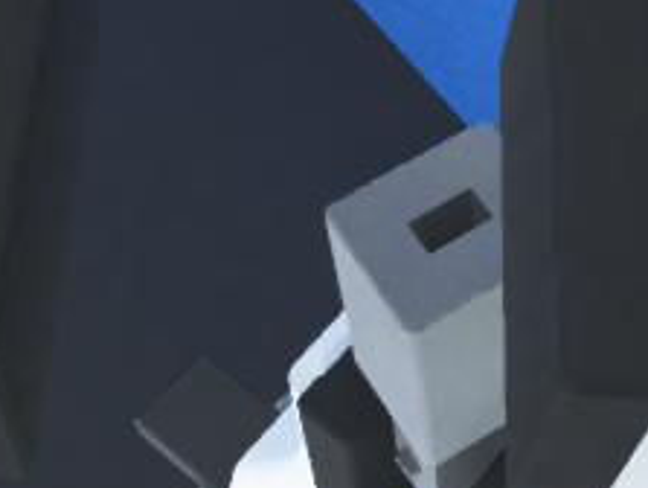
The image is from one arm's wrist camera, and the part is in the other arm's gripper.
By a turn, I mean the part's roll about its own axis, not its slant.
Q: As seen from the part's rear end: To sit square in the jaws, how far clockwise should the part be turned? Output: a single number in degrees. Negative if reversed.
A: 18

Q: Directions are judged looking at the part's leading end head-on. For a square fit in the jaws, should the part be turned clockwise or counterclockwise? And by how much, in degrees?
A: counterclockwise, 18°
